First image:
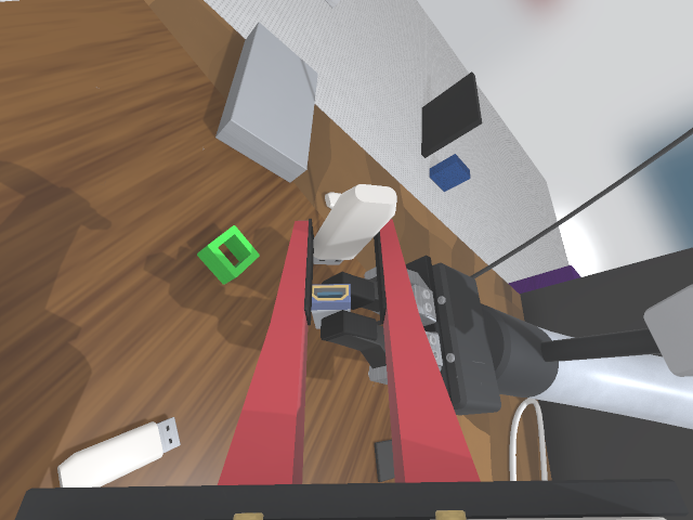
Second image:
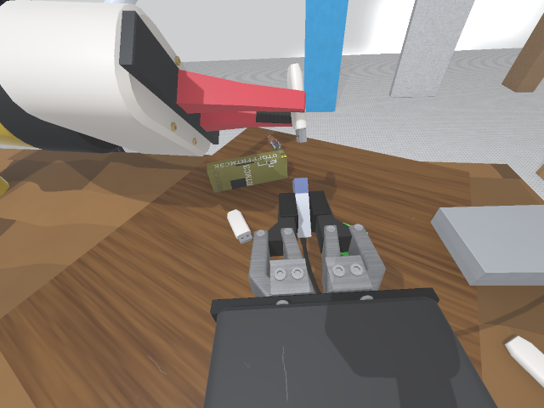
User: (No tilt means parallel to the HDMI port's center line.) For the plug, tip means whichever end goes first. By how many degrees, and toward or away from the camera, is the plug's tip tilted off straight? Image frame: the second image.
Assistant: 20.0 degrees, away from the camera.
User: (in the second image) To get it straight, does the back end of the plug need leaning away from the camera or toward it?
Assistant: Away from the camera
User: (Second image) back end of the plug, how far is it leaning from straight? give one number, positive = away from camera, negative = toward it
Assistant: -20.0°
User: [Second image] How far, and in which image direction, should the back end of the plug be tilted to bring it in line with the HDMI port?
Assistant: 2.5° to the right
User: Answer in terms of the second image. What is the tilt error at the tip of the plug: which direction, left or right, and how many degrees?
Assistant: Right, 2.5°
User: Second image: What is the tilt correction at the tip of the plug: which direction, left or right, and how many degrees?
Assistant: Left, 2.5°
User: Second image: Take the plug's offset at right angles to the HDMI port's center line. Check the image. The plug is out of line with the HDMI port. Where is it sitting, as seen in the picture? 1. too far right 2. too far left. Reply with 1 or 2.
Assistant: 1
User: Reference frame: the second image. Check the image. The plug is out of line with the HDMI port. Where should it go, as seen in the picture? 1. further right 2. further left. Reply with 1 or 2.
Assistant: 2
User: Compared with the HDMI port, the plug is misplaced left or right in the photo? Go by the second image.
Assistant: Right
